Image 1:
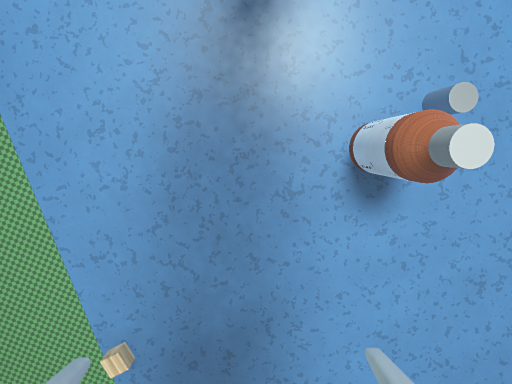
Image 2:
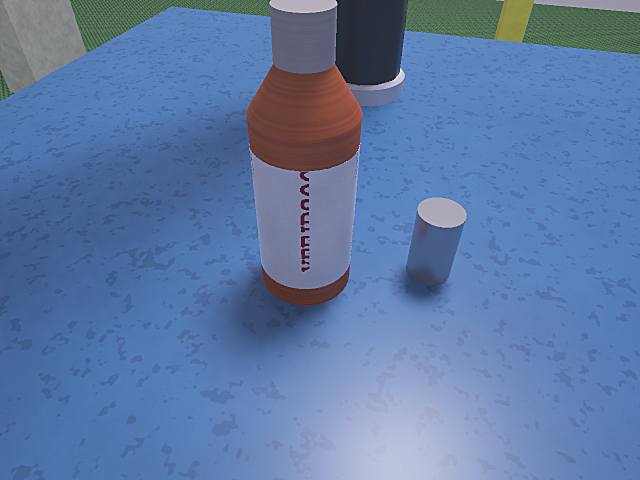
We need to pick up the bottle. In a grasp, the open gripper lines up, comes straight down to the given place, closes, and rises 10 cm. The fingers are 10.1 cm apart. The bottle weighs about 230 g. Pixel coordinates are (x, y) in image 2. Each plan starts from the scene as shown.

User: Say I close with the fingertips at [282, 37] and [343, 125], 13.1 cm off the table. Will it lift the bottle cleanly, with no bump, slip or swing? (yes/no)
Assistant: yes

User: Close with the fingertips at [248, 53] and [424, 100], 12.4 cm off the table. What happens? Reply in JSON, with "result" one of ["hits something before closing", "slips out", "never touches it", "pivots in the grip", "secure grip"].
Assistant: {"result": "slips out"}

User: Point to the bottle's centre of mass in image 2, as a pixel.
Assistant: [305, 187]
